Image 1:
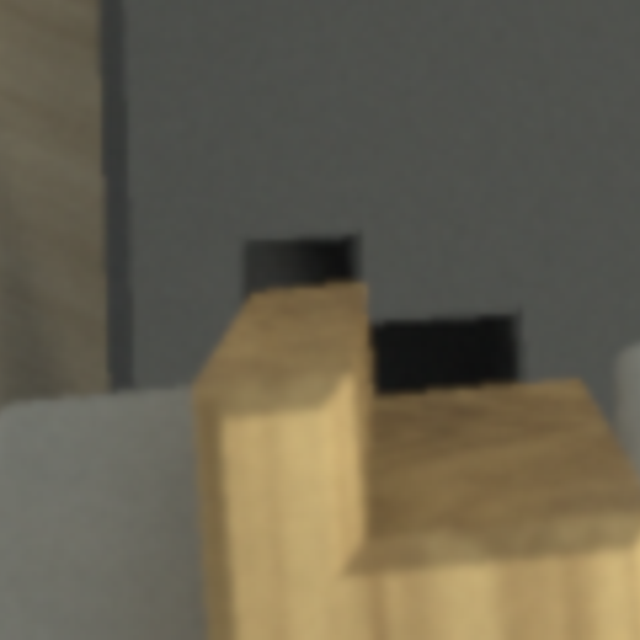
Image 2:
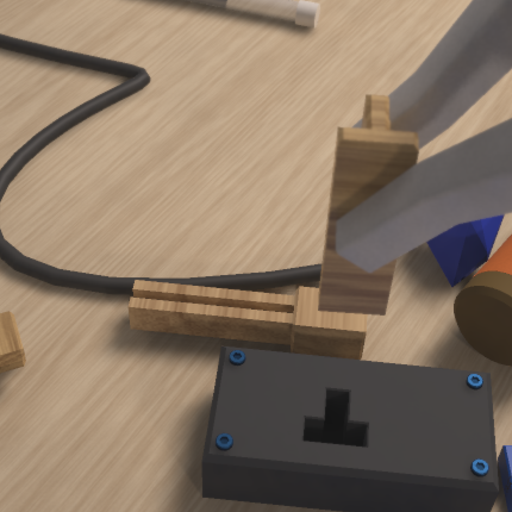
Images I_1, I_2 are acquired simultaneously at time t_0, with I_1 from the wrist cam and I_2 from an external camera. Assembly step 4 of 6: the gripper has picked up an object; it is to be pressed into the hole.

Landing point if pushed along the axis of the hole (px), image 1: [381, 354]
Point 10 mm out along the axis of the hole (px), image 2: [339, 396]
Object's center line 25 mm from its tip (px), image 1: [429, 501]
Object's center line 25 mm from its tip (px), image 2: [362, 220]
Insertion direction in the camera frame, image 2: [-0.06, 0.69, 0.72]
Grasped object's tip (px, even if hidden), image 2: [351, 289]
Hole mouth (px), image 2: [336, 415]
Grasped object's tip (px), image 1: [424, 441]
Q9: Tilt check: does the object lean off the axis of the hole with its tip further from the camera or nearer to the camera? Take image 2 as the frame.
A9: Further
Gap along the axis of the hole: 55.8 mm
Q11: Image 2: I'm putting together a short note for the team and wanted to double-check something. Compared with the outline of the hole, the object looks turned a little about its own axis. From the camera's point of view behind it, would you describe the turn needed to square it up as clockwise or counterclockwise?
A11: Clockwise
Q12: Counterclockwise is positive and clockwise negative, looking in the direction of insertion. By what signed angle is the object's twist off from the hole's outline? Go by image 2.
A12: +2°
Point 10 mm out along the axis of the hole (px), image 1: [388, 387]
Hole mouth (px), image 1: [382, 374]
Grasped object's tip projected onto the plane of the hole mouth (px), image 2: [332, 415]
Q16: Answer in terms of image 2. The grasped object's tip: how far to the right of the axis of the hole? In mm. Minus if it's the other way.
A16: -1.2
